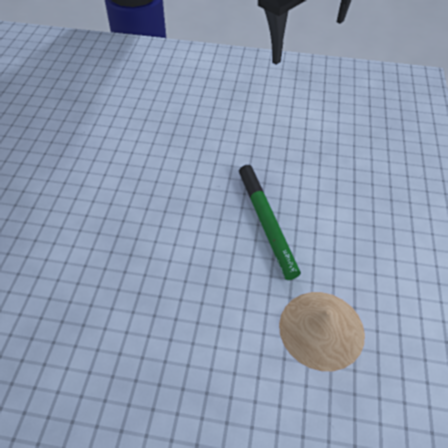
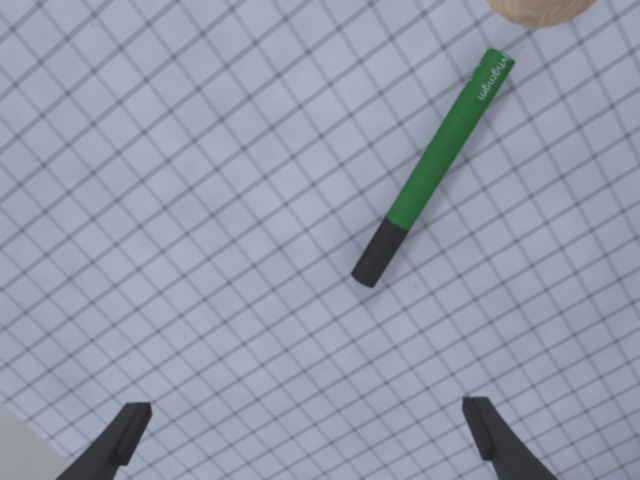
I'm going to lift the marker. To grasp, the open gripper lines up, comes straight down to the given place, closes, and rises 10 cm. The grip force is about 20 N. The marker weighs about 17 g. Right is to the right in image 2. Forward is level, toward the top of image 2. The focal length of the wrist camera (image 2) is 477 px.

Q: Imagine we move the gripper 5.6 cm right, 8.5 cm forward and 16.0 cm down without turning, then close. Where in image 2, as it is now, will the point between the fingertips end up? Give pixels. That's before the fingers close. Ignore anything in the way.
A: (423, 60)

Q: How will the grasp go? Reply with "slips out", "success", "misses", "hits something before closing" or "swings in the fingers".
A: hits something before closing
